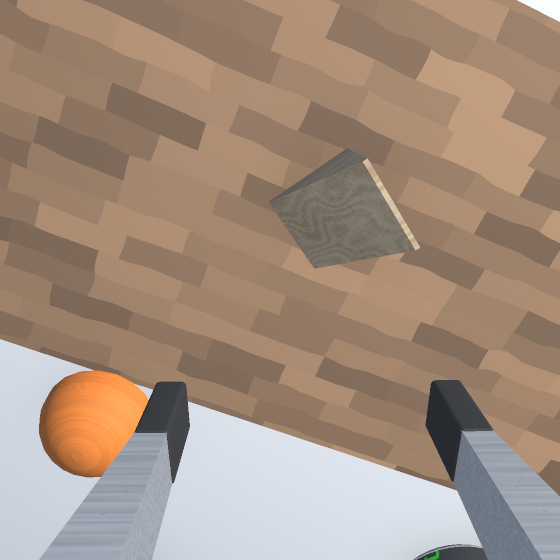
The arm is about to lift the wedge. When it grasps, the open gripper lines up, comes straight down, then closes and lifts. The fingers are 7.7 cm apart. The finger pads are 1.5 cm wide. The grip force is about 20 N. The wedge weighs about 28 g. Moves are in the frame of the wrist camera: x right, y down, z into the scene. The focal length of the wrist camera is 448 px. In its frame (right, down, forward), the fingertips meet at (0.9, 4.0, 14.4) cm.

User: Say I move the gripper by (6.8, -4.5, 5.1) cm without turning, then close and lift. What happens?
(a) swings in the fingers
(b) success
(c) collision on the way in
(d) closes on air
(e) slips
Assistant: c

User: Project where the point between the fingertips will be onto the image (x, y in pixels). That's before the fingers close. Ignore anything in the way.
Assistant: (455, 269)
